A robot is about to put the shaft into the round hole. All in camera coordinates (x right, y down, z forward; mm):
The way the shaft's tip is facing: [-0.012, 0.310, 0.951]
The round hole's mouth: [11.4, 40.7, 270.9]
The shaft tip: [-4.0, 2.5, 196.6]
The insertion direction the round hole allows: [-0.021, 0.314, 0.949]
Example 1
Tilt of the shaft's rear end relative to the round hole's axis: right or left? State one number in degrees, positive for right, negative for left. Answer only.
-1

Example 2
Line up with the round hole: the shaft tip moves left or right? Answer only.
Right

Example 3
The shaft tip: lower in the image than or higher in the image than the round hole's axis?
Higher
